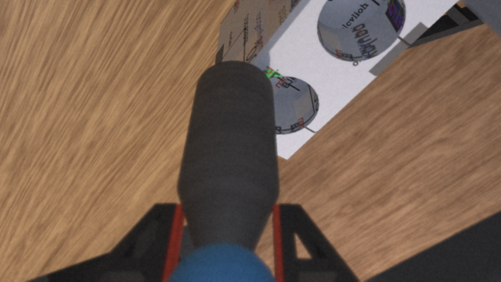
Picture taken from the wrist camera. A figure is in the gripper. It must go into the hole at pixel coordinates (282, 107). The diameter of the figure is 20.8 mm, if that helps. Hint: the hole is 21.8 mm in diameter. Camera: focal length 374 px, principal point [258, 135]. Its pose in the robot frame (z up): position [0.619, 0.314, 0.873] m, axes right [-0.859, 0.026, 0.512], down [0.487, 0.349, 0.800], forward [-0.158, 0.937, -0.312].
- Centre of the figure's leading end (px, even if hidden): [234, 93]
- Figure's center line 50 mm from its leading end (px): [223, 264]
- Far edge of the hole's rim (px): [281, 134]
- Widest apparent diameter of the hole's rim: 74 px
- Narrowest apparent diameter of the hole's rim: 58 px
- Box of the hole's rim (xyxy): [245, 76, 319, 134]
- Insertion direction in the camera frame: [-0.01, -0.67, 0.74]
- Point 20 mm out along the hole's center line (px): [286, 155]
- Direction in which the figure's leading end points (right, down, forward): [-0.01, -0.67, 0.74]
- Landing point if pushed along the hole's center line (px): [235, 82]
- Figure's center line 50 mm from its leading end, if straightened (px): [223, 264]
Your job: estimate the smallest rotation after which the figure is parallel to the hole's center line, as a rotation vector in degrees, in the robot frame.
[0, 0, 0]
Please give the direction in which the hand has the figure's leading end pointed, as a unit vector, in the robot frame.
[-0.44, 0.46, -0.77]
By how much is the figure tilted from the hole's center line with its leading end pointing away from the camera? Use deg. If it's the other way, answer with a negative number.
0
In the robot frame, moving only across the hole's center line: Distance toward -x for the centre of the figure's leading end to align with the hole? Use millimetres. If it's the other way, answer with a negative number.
+9.4
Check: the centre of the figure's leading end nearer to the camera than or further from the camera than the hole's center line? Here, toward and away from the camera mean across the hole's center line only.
Nearer
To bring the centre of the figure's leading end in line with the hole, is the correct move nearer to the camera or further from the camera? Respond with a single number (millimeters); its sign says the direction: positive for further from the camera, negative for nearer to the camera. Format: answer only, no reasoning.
+9.0
